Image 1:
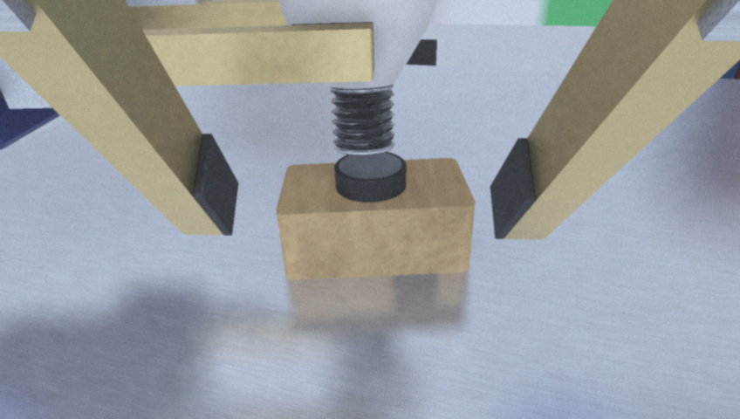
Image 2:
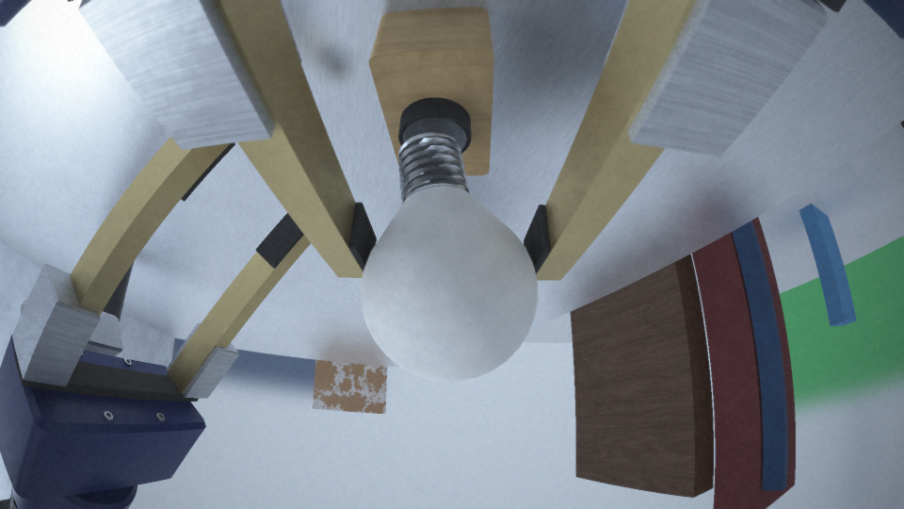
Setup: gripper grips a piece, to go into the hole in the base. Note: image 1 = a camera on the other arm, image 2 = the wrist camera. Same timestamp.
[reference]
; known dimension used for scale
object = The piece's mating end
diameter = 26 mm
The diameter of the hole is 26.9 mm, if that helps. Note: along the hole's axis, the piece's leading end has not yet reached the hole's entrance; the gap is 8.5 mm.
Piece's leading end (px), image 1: (364, 147)
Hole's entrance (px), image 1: (370, 164)
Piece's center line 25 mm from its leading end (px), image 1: (361, 86)
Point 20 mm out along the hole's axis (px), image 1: (368, 119)
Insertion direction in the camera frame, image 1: [0.04, 0.86, 0.51]
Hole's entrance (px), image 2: (434, 139)
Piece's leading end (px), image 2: (429, 151)
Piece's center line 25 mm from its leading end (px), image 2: (436, 203)
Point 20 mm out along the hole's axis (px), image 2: (432, 177)
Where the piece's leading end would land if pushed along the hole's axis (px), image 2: (430, 136)
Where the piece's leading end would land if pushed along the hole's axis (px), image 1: (365, 166)
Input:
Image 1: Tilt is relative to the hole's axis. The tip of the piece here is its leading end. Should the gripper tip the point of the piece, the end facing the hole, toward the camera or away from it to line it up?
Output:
Away from it
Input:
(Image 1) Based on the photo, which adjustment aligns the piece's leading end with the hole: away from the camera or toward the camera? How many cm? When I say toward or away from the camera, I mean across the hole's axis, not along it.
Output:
Away, 0.2 cm
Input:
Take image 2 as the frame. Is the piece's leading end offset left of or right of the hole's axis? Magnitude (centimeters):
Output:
Left, 0.2 cm
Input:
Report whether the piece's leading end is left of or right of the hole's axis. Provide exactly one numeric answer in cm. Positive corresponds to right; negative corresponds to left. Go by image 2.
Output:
-0.2
